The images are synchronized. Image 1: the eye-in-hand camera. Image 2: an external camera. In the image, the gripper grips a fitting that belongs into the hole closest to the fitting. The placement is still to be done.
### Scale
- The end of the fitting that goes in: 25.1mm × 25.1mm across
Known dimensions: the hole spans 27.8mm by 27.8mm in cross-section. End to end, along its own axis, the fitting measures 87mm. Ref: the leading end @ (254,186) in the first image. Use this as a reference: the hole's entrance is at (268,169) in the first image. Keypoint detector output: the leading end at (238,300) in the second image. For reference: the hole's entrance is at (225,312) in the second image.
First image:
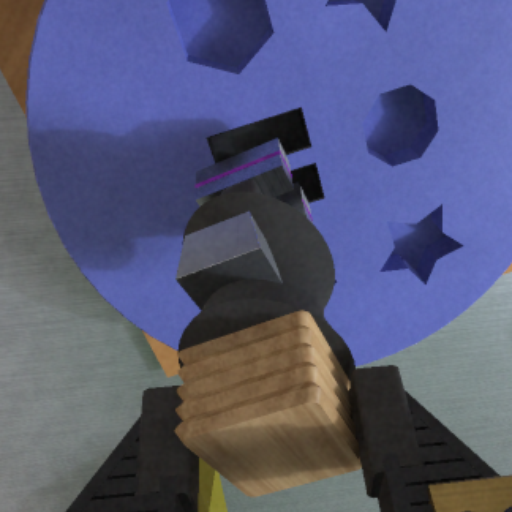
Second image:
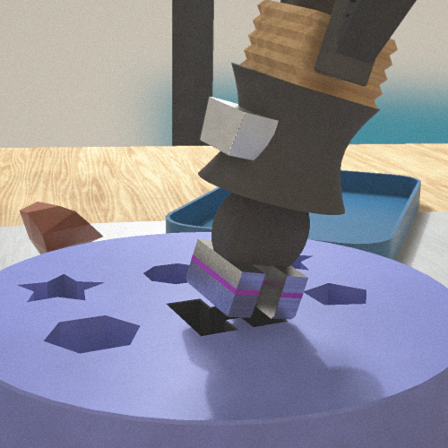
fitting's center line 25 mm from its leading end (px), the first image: (259,243)
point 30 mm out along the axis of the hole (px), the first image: (279,207)
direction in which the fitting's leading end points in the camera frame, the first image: [-0.10, -0.76, 0.64]
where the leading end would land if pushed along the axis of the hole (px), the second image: (238,317)
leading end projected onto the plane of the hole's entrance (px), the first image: (253,180)

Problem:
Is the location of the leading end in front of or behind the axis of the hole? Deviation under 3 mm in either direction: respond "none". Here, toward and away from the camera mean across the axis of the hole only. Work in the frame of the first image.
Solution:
none

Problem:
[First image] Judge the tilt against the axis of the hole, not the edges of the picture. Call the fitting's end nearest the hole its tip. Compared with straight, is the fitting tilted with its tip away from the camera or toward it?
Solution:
It's tilted with its tip toward the camera.

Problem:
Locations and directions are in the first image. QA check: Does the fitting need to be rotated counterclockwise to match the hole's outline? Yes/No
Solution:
No

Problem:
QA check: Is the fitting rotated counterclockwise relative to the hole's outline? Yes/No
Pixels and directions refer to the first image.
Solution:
Yes

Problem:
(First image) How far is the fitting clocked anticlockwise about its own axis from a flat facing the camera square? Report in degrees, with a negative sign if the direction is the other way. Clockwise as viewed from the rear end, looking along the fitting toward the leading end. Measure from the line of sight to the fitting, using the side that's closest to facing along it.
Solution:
20

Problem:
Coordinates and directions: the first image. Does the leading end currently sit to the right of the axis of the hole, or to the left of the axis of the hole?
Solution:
left

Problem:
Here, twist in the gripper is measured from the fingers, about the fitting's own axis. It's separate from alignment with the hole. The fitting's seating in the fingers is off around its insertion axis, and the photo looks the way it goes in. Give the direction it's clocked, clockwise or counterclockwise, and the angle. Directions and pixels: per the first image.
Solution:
counterclockwise, 20°

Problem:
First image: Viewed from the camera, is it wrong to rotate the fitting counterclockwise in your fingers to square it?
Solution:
Yes
